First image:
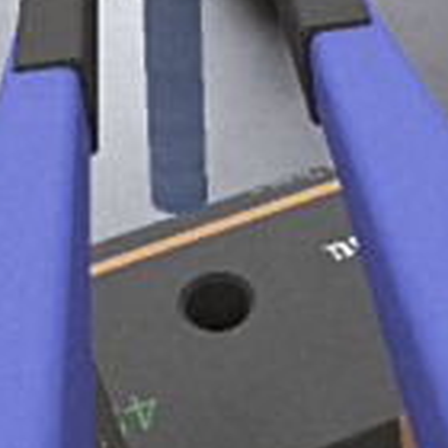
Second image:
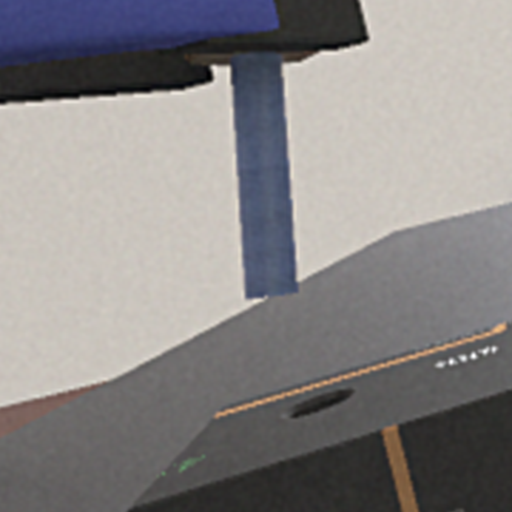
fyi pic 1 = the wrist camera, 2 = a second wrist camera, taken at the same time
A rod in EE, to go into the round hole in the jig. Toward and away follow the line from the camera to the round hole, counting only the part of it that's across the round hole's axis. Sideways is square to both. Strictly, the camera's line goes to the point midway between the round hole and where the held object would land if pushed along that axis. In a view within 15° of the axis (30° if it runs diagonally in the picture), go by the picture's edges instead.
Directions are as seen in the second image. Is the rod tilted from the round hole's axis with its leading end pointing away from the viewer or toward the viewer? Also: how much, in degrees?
5 degrees toward
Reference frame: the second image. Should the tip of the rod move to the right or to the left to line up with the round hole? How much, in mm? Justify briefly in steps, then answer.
Leading end at (271, 296), round hole at (318, 403)
Gap along the axis ≈ 17.0 mm
Pushed straight in, it lands at (300, 407)
Its miss has a component of 18.9 px to the left
Scale that way ≈ 7.57 px/mm
Offset = 18.9 / 7.57 = 2.5 mm
Answer: 2.5 mm right
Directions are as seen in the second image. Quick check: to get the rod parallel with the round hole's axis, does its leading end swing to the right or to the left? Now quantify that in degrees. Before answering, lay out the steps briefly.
Leading end at (271, 296)
30 mm back along its center line: (258, 94)
If it were straight, that would be at (221, 98)
The difference has a component of 37.4 px to the right
At about 7.44 px/mm, that's 37.4 / 7.44 = 5.0 mm
Its top leans asin(5.0 / 30) = 10° that way, so its leading end points to the left
Answer: 10 degrees right
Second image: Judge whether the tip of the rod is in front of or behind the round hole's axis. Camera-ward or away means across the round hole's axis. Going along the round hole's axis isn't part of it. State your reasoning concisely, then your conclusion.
The second image: leading end at (271, 296), round hole at (318, 403)
The first image: leading end at (179, 199), round hole at (216, 301)
Let g be the gap along the axis, d the offset away from the second image's camera, and s the offset to the right in the second image
s ≈ -2.5 mm
In the second image it looks 16.9 mm out along the axis: 0.98 g + 0.21 d = 16.9
In the first image it looks -2.8 mm across the axis (right is positive): -0.49 d + 0.87 s = -2.8
Solving: g = 17.0 mm, d = 1.3 mm
Answer: behind
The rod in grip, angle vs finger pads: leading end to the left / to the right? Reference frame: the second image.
left
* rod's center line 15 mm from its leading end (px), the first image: (174, 88)
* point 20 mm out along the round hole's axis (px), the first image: (197, 176)
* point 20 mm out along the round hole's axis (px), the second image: (285, 271)
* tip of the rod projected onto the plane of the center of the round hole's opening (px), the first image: (195, 304)
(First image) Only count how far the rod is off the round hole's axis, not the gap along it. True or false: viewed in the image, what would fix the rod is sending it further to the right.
True
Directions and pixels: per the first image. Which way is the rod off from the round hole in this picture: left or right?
left
